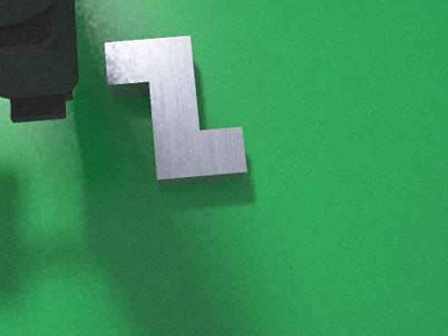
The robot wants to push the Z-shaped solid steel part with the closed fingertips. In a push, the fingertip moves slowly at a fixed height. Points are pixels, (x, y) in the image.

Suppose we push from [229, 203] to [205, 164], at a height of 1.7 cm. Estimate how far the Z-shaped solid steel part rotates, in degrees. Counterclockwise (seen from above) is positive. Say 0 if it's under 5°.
0
